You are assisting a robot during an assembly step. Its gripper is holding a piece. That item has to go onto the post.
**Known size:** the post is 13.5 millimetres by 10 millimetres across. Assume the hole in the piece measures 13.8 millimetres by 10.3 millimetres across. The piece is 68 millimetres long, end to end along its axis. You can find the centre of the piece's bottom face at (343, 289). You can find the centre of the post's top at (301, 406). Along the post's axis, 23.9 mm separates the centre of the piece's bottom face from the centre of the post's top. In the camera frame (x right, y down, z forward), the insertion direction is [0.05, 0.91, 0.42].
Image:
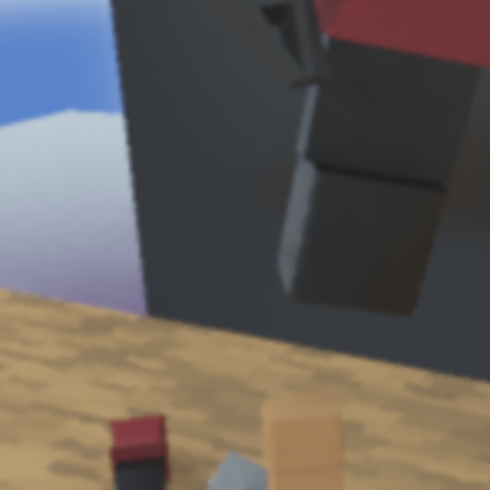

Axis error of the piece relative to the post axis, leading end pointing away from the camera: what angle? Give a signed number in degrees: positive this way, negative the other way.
1.8
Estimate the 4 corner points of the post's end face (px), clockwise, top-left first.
(262, 397), (334, 390), (342, 414), (267, 422)
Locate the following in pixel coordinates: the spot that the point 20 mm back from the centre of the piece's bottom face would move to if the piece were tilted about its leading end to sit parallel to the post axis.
(340, 168)
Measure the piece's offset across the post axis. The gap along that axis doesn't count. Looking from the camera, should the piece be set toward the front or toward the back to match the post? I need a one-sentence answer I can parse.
It should be set toward the back.
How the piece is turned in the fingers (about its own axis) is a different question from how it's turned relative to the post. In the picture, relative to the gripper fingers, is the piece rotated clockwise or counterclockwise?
It's rotated clockwise.
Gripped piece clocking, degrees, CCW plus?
-14.0°
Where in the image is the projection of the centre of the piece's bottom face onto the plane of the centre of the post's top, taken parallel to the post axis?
(346, 417)
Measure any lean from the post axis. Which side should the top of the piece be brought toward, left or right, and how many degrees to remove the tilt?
Left, 13.9°
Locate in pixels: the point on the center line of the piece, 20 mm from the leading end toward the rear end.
(371, 172)
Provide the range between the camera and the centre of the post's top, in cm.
17.4 cm
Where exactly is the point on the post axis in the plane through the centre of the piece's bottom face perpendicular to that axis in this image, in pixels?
(295, 280)
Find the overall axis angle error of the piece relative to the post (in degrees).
14.0
